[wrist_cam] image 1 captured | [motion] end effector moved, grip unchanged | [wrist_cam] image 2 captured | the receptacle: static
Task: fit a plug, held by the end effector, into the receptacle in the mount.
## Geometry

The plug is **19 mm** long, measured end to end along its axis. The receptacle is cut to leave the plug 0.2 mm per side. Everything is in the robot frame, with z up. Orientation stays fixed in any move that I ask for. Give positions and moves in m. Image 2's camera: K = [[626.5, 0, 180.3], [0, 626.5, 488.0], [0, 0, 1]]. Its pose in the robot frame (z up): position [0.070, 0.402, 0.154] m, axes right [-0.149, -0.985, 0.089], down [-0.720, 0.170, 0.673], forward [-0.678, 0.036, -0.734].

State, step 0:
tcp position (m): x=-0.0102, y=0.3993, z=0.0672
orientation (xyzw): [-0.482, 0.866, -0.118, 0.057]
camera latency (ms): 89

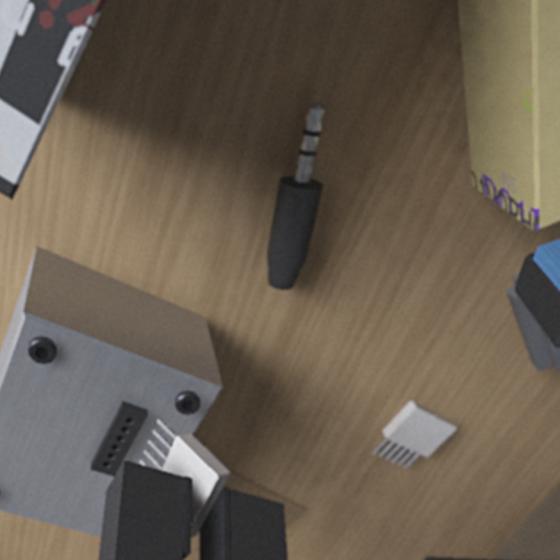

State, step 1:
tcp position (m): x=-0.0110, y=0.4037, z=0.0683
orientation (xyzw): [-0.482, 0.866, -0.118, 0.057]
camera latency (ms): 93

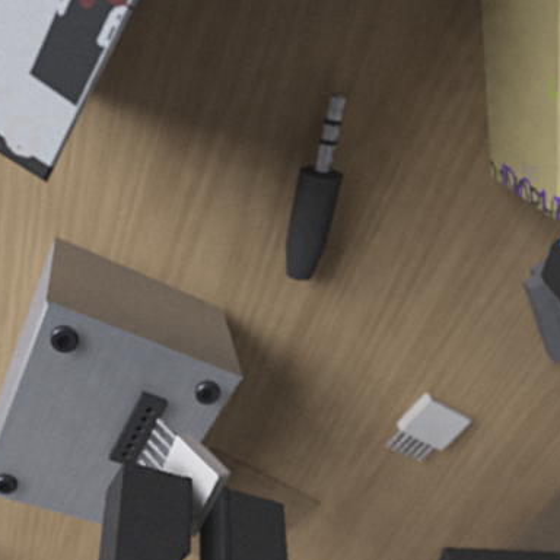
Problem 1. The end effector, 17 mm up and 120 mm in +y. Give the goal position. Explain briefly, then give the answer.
Now at x=-0.0110, y=0.4037, z=0.0683
Move by x=0.0000, y=0.1200, z=0.0170
x: -0.0110 + 0.0000 = -0.0110
y: 0.4037 + 0.1200 = 0.5237
z: 0.0683 + 0.0170 = 0.0853
=> x=-0.0110, y=0.5237, z=0.0853
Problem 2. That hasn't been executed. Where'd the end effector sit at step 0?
x=-0.0102, y=0.3993, z=0.0672
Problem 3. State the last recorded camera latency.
93 ms
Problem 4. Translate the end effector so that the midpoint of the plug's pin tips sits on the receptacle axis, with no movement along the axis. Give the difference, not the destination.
x=-0.0030, y=0.0023, z=0.0000
